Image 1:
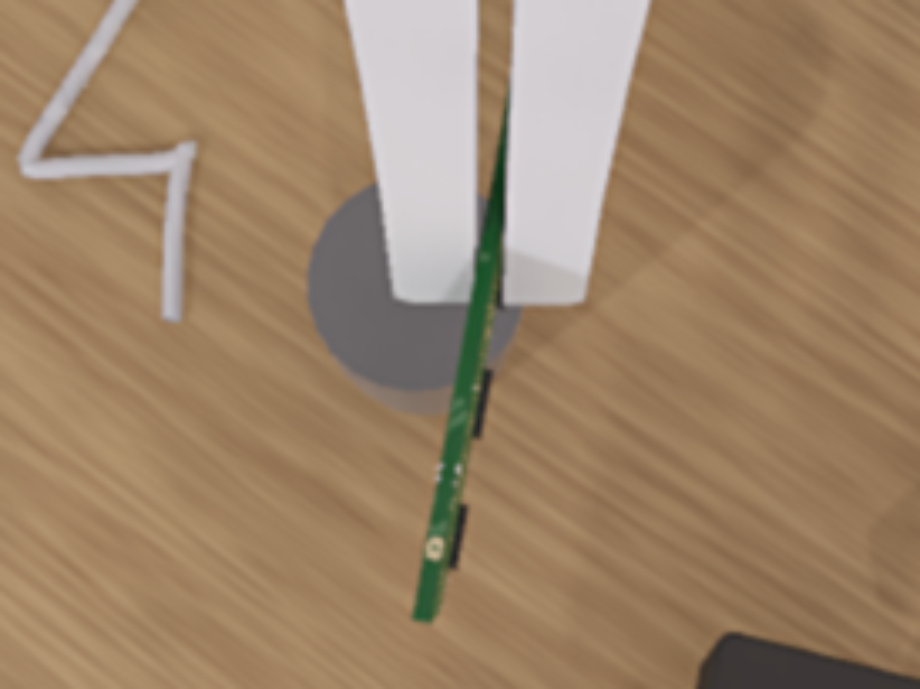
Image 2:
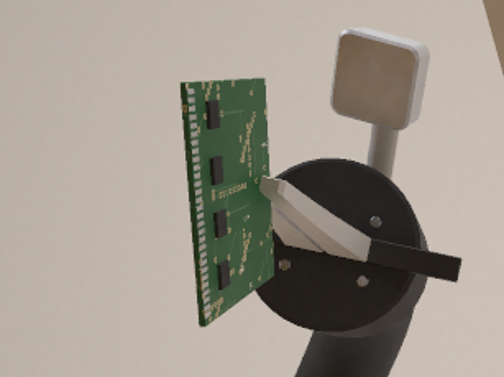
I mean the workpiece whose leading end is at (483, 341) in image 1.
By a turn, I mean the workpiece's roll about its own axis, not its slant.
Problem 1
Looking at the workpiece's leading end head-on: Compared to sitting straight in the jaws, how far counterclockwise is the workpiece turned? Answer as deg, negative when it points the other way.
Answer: 9
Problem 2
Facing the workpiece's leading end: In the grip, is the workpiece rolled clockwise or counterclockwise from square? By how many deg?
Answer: Counterclockwise, 9°
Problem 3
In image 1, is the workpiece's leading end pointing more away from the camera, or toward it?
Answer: Away
